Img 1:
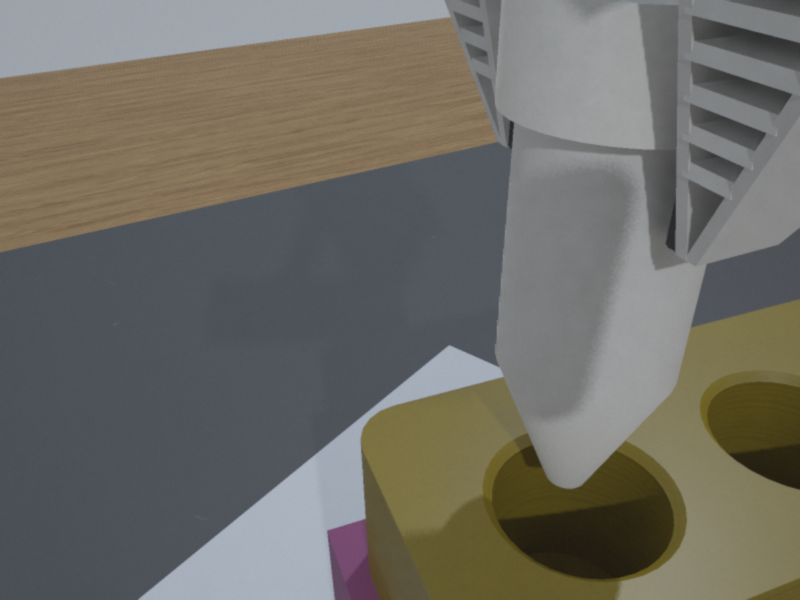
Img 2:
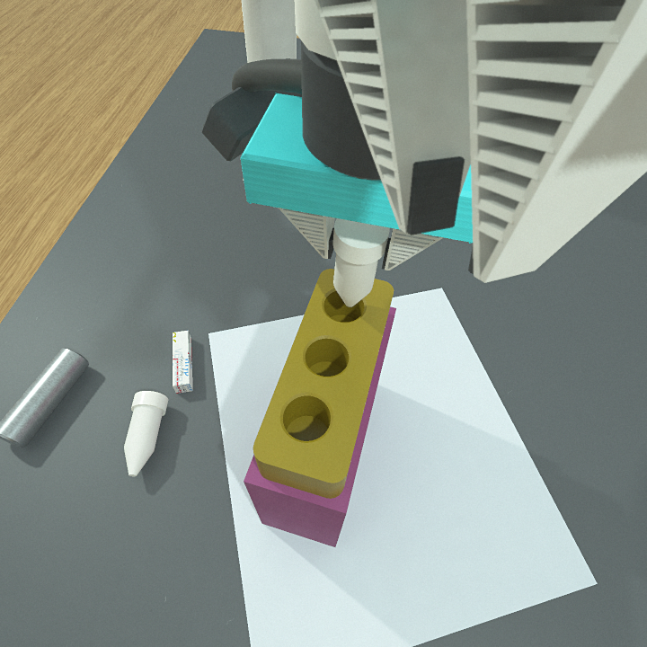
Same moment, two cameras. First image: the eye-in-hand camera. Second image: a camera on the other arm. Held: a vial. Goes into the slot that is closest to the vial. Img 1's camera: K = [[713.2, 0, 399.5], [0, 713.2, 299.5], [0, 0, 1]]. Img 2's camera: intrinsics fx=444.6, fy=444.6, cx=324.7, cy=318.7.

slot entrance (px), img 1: (582, 495)
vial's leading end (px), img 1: (565, 473)
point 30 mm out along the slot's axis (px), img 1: (610, 334)
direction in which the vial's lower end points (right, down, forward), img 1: [0.00, 0.86, 0.52]
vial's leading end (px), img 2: (349, 303)
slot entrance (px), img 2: (344, 304)
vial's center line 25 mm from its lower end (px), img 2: (353, 279)
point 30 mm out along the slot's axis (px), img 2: (347, 274)
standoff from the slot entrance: 1 mm
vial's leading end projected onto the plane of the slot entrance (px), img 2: (349, 304)
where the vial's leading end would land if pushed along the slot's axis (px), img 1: (564, 480)

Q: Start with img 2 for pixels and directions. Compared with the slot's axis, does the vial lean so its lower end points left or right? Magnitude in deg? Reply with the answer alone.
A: 1° left

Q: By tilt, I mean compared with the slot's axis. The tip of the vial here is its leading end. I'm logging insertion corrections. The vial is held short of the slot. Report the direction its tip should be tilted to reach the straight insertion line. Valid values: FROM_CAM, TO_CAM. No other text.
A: TO_CAM

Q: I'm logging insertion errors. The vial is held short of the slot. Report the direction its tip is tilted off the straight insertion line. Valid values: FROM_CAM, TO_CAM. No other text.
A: FROM_CAM

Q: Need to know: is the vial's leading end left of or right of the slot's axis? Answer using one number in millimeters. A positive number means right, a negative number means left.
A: 4

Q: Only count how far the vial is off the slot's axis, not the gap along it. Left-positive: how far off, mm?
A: -4 mm

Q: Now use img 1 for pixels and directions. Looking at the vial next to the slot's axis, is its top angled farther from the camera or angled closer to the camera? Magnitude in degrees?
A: 2° farther

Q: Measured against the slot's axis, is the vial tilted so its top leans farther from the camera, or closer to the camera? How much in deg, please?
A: 2° farther

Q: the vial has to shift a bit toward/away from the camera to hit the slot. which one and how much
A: toward, 2 mm
